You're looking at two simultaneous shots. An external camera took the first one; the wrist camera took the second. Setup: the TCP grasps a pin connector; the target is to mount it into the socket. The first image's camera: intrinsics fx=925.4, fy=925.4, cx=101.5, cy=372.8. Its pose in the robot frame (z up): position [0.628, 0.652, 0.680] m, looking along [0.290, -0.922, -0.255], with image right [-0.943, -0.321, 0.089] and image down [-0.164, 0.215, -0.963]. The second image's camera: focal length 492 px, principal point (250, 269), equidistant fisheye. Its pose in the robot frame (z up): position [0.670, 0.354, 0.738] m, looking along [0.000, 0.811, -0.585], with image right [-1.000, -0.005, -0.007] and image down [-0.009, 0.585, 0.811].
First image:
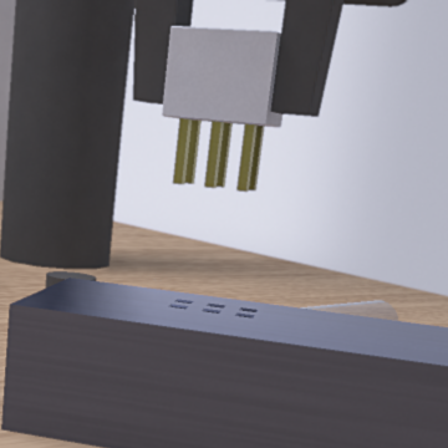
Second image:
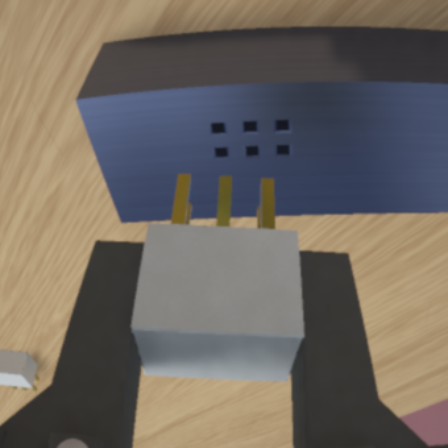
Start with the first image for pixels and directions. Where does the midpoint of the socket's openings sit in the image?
(213, 308)
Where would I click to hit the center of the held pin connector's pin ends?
(214, 187)
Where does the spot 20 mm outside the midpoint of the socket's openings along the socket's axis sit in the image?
(223, 225)
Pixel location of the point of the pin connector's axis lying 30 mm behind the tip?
(229, 58)
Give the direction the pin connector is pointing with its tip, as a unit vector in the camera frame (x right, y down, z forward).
[-0.09, 0.96, 0.26]
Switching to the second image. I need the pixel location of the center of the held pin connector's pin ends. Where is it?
(225, 194)
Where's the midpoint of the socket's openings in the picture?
(251, 140)
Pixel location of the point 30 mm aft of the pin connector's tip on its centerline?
(218, 327)
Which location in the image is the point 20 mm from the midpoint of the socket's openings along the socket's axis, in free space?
(250, 196)
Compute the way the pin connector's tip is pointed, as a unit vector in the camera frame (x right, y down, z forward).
[0.01, -0.81, 0.59]
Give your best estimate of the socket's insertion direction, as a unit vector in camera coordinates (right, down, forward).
[0.01, -0.81, 0.59]
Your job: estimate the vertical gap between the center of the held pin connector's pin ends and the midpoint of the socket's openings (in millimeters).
28.1 mm
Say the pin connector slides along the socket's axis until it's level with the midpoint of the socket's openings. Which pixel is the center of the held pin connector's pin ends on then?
(230, 112)
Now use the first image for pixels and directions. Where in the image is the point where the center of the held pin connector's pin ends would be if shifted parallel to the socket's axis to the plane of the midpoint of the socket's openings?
(201, 300)
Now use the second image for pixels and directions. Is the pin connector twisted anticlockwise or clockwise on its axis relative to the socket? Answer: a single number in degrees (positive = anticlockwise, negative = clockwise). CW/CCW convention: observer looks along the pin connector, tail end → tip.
-7.9
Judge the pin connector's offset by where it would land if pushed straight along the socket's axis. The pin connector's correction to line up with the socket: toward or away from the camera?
Away
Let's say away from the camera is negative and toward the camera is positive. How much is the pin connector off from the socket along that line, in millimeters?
+8.6 mm
